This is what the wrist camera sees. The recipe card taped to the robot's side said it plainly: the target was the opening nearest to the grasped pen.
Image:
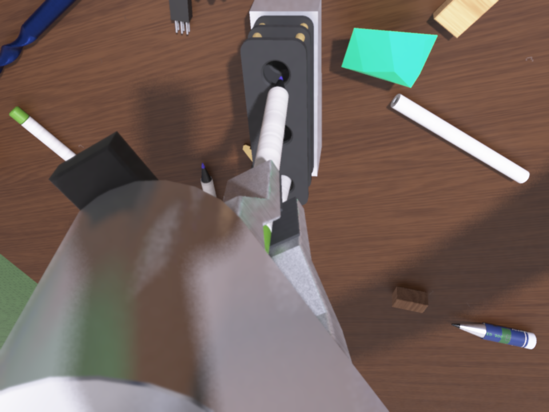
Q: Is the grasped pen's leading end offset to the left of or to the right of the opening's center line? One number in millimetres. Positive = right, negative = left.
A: +3.1
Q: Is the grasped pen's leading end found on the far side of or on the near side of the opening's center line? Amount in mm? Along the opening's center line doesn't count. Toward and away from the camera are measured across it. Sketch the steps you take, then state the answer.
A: Leading end at [281, 77], opening at [275, 74]
Gap along the axis ≈ 7.8 mm
Pushed straight in, it lands at [283, 70]
Its miss has a component of 6.3 px to the near side
Scale that way ≈ 1.75 px/mm
Offset = 6.3 / 1.75 = 3.6 mm
Final answer: Near side, 3.6 mm
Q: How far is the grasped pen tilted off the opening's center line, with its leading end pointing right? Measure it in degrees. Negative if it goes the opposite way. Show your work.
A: Leading end at [281, 77]
50 mm back along its center line: [272, 133]
If it were straight, that would be at [262, 129]
The difference has a component of 10.7 px right
At about 2.32 px/mm, that's 10.7 / 2.32 = 4.6 mm
Its tail end leans asin(4.6 / 50) = 5° that way, so its leading end points left
Final answer: -5
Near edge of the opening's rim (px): [280, 62]
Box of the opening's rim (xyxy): [262, 61, 288, 86]
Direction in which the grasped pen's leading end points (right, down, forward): [0.09, -0.69, 0.72]
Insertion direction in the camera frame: [0.17, -0.66, 0.73]
